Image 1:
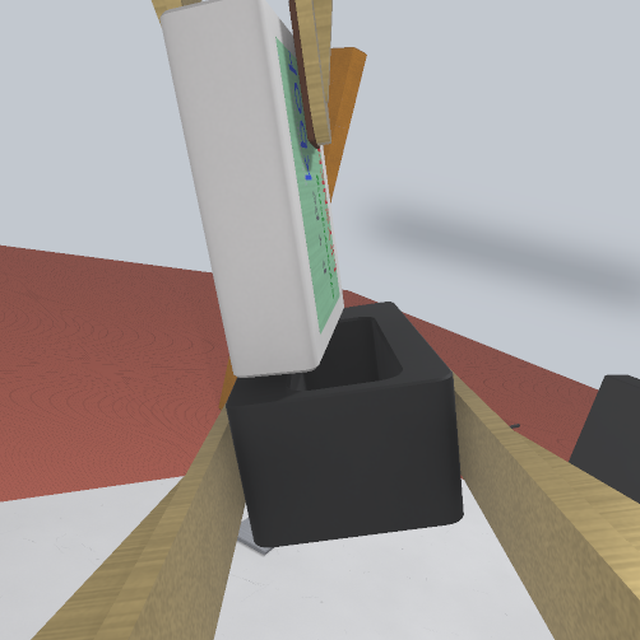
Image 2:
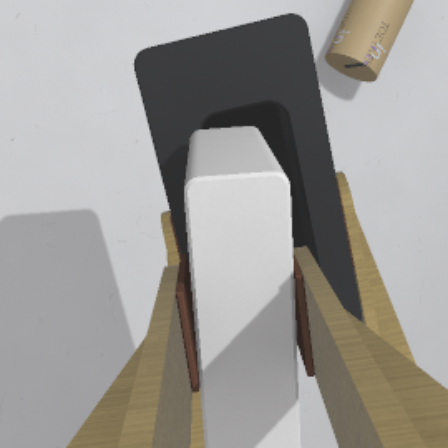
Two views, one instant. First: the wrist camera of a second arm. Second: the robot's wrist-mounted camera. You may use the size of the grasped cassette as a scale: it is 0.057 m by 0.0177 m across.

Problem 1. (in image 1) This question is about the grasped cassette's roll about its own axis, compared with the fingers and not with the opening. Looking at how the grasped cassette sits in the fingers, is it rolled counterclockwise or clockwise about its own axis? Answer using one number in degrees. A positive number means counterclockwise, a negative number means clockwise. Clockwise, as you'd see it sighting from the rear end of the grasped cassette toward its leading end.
-4

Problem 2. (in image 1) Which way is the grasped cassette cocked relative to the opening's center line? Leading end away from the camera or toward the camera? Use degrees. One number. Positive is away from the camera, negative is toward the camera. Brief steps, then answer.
If it were straight, the grasped cassette would be seen about 77° from end-on
It's seen about 76° from end-on
Its rear end leans 77 - 76 = 1° toward the camera, so its leading end points away from the camera
Answer: 1

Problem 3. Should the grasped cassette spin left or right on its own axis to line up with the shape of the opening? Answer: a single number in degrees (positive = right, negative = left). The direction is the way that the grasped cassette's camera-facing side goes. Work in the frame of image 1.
9

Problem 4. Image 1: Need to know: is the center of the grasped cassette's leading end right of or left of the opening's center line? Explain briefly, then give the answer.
Leading end at (298, 336), opening at (338, 345)
Gap along the axis ≈ 3.8 mm
Pushed straight in, it lands at (300, 351)
Its miss has a component of 37.7 px left
Scale that way ≈ 4.06 px/mm
Offset = 37.7 / 4.06 = 9.3 mm
Answer: Left
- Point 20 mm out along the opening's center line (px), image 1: (326, 264)
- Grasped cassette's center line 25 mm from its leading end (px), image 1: (281, 232)
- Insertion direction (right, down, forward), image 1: [0.15, 0.94, 0.30]
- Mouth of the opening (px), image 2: (265, 225)
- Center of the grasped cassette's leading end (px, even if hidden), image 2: (232, 237)
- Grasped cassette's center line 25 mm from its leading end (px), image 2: (236, 267)
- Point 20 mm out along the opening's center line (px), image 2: (272, 244)
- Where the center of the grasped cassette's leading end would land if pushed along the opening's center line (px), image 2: (231, 234)
